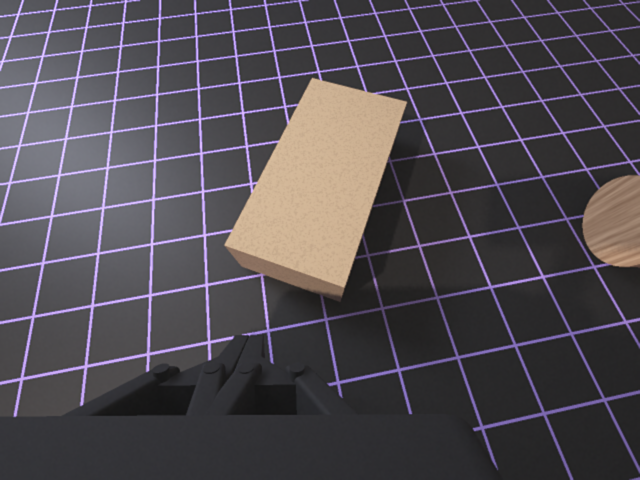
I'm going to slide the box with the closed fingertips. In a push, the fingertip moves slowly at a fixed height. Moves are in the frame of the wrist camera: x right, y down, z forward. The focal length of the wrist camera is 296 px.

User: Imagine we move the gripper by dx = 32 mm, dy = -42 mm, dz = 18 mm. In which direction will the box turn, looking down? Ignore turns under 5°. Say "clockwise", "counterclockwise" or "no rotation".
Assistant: counterclockwise

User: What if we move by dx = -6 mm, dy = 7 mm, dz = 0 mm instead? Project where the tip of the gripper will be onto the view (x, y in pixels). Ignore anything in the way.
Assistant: (234, 380)

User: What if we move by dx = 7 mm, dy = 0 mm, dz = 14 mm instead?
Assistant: (275, 348)

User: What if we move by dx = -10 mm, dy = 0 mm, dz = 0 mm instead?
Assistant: (226, 361)

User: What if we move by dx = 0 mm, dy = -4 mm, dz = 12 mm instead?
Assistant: (257, 342)
